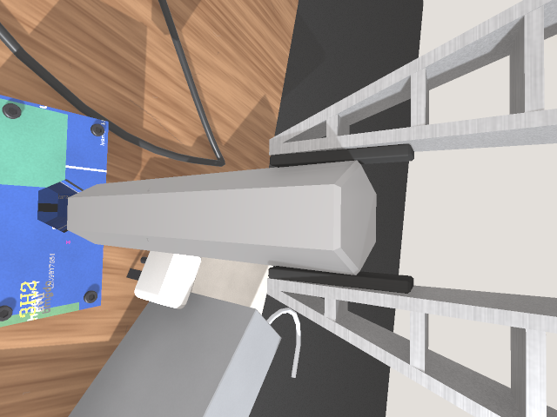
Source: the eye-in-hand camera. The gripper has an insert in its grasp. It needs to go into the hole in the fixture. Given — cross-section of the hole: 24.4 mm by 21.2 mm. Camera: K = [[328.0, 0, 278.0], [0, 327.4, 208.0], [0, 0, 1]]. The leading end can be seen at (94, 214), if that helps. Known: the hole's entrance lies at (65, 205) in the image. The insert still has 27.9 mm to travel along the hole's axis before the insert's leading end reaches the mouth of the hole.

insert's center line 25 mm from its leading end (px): (129, 214)
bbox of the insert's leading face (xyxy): [68, 188, 118, 239]
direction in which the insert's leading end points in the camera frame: [-0.81, 0.00, 0.58]
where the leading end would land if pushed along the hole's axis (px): (63, 211)
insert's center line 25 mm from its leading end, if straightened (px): (130, 216)
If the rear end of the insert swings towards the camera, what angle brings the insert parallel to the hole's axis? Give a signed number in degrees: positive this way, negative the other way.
-1
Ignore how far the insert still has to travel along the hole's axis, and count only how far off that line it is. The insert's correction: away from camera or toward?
Away from the camera.
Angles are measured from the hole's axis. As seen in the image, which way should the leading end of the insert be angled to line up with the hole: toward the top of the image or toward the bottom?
top
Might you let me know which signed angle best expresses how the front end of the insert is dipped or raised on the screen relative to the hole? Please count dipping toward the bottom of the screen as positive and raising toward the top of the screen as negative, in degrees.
+2°
